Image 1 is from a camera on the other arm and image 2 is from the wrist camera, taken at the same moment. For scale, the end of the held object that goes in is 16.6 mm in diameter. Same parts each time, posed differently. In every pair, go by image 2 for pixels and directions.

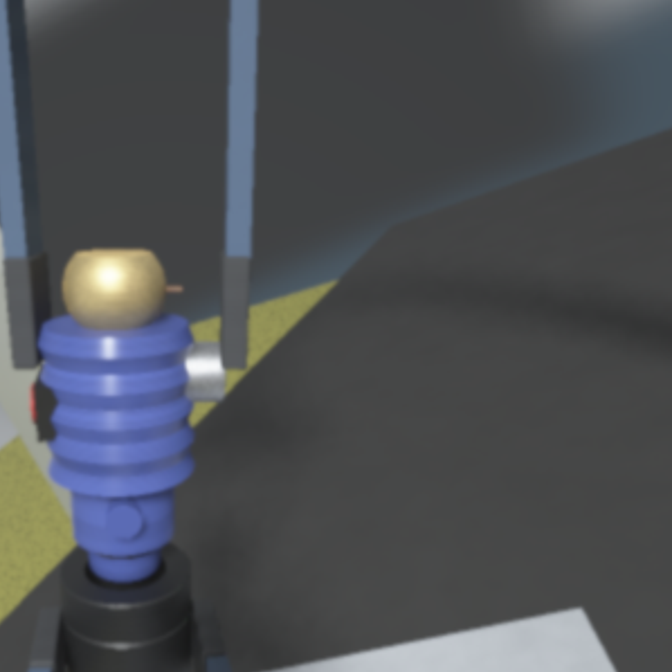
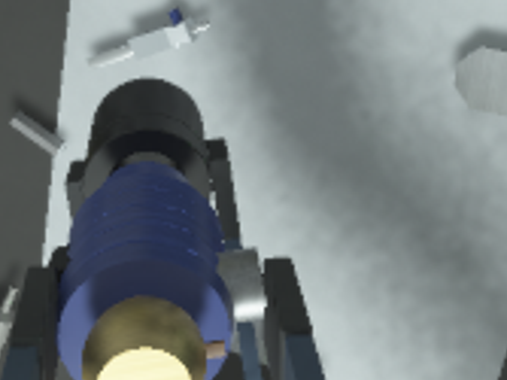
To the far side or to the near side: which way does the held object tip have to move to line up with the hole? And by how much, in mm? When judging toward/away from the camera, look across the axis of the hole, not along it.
0.0 mm
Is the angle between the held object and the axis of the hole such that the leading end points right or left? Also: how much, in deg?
0 degrees
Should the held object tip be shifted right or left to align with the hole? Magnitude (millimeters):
0.0 mm
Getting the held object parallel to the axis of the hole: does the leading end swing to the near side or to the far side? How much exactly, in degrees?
0 degrees
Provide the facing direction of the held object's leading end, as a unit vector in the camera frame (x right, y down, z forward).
[-0.07, -0.26, 0.96]
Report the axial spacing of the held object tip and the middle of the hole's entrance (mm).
1.2 mm

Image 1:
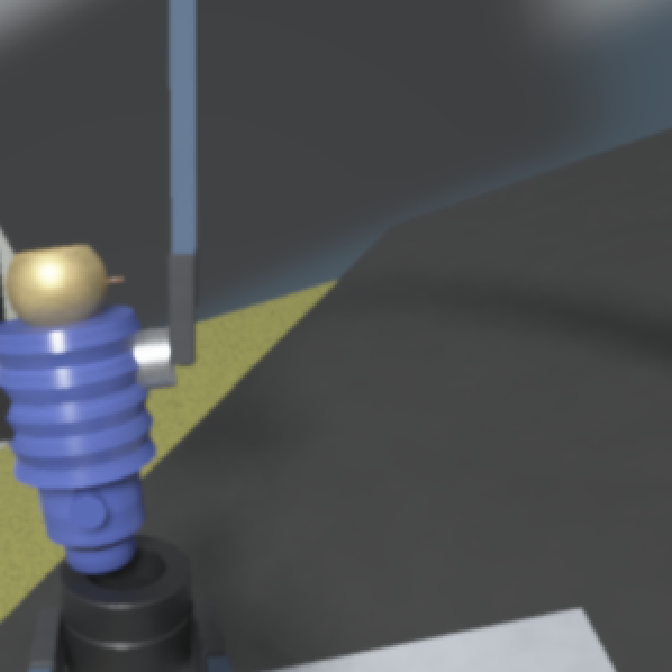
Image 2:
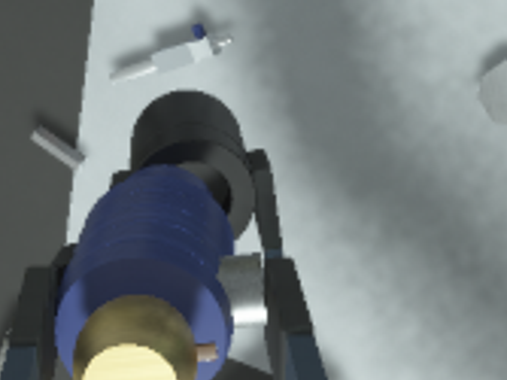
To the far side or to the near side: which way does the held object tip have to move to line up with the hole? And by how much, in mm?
Far side, 2.2 mm
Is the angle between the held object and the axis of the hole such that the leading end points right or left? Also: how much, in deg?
Right, 6 degrees
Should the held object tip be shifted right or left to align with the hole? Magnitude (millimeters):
Right, 5.7 mm
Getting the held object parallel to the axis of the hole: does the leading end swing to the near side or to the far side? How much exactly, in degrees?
Near side, 1 degree
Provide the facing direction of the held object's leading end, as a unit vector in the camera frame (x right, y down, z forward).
[0.03, -0.23, 0.97]
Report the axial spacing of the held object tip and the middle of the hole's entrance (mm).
1.9 mm

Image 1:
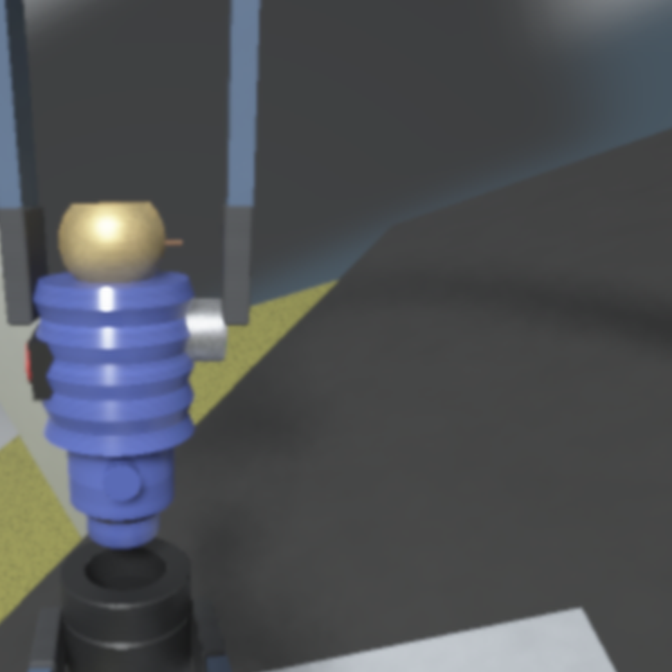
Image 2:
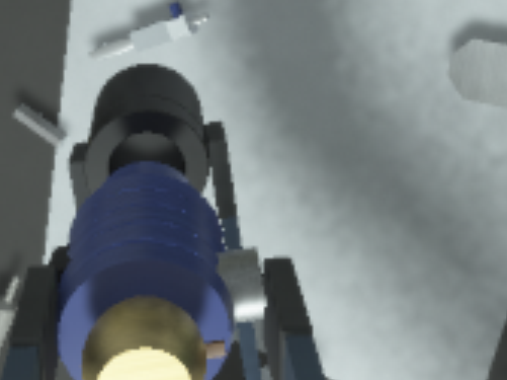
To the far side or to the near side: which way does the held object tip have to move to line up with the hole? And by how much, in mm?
Near side, 1.2 mm
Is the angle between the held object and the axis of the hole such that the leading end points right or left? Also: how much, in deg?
0 degrees
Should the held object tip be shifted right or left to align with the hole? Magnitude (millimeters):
Left, 0.1 mm
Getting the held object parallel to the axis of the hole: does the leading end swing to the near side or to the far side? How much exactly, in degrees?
0 degrees
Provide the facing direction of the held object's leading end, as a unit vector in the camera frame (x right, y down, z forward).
[-0.07, -0.26, 0.96]
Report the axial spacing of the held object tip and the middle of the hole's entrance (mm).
10.4 mm
